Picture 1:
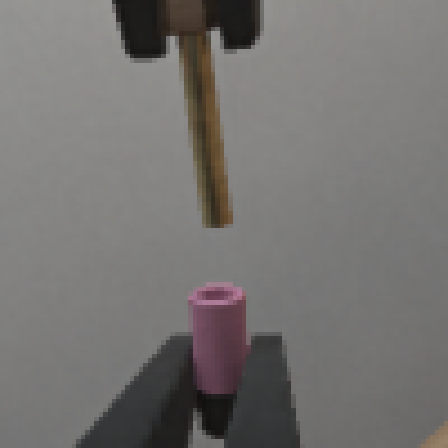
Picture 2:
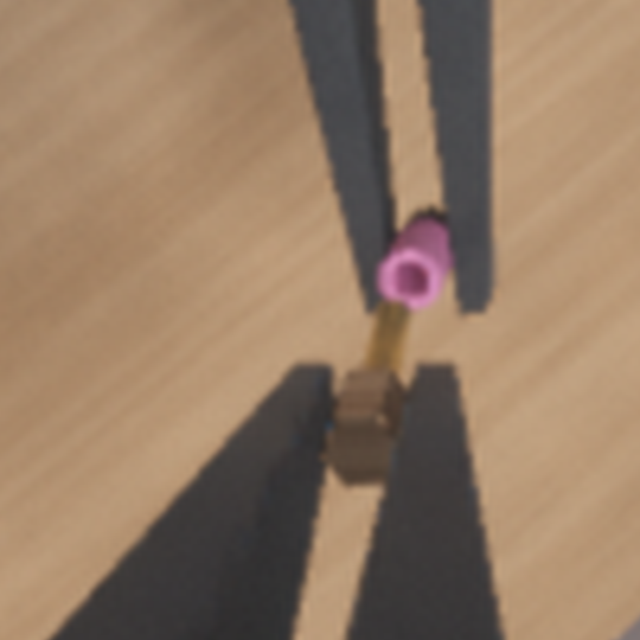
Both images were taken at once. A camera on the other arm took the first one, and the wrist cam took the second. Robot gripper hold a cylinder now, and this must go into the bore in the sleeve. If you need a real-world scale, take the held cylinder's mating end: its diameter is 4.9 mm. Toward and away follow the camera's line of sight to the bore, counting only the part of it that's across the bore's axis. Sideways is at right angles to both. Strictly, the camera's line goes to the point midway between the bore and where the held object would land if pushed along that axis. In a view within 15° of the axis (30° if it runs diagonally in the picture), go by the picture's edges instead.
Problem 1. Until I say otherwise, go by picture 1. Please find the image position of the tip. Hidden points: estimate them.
(218, 224)
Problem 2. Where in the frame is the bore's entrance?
(216, 293)
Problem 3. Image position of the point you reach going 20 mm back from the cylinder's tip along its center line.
(200, 96)
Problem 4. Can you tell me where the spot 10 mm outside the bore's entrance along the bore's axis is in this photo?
(213, 231)
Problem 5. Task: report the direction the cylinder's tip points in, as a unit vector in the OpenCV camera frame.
[0.10, 0.97, 0.23]
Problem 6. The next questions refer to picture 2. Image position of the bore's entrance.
(410, 281)
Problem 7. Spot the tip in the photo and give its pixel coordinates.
(394, 313)
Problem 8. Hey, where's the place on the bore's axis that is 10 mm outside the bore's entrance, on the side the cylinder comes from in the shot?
(399, 304)
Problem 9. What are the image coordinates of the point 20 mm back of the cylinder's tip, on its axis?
(381, 368)
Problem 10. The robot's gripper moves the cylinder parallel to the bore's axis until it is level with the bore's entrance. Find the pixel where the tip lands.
(406, 287)
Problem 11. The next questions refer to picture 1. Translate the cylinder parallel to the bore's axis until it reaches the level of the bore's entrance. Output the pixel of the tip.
(222, 290)
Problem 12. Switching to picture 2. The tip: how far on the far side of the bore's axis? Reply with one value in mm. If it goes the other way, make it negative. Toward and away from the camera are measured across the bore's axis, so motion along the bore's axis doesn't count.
1.1
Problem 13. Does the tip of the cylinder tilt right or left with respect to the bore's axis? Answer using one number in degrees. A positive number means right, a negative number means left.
-4
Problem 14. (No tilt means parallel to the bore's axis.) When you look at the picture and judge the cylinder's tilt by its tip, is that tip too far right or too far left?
The tip is too far left.
